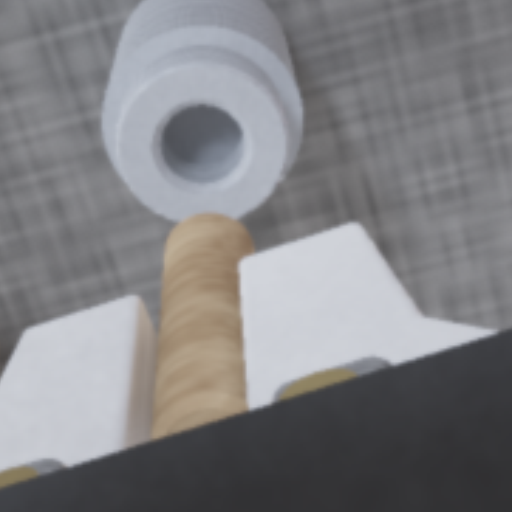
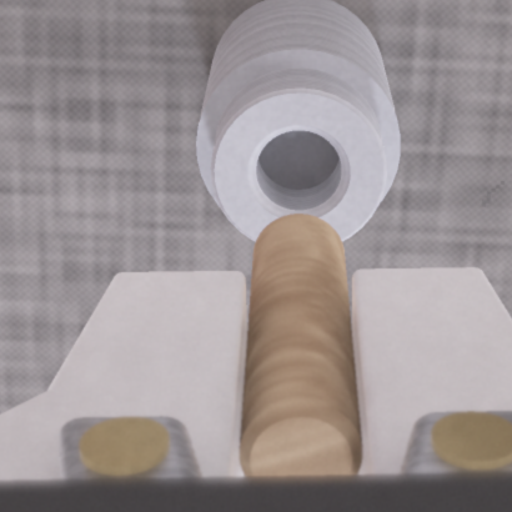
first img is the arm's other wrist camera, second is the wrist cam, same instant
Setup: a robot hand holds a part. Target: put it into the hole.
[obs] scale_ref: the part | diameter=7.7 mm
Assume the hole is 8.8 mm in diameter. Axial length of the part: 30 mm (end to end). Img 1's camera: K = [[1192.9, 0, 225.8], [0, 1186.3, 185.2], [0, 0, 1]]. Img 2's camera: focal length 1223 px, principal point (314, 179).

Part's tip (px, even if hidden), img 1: (209, 249)
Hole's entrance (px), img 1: (202, 147)
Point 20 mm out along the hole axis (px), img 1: (202, 223)
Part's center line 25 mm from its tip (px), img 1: (210, 404)
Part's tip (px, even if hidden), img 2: (298, 252)
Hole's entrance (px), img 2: (298, 173)
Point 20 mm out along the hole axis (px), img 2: (300, 257)
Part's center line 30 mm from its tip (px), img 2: (301, 456)
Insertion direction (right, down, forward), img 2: [-0.02, -0.37, 0.93]
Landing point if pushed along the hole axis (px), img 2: (297, 159)
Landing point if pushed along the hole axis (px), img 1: (208, 160)

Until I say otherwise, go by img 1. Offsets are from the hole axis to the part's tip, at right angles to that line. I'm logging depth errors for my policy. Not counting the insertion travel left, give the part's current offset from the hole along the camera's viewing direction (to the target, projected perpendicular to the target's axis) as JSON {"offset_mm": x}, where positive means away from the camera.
{"offset_mm": 1.5}

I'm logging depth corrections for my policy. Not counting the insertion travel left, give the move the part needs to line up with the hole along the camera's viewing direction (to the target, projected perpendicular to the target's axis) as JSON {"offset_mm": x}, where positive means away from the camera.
{"offset_mm": -1.5}

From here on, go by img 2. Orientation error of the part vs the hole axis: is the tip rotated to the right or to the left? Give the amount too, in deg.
0°
